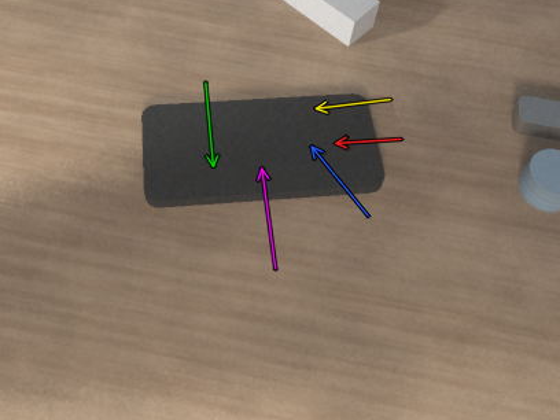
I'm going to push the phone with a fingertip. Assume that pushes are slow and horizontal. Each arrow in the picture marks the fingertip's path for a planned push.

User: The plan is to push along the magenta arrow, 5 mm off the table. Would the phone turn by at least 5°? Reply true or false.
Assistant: false
